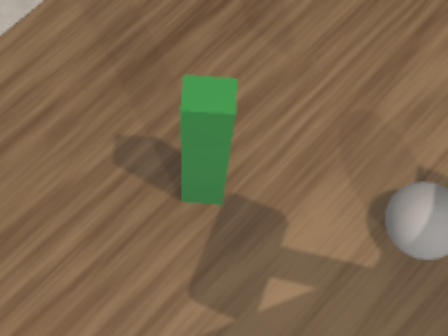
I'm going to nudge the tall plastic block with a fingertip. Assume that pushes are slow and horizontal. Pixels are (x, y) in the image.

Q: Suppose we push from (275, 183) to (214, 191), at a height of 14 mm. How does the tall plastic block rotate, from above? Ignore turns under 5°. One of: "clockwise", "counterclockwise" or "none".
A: clockwise
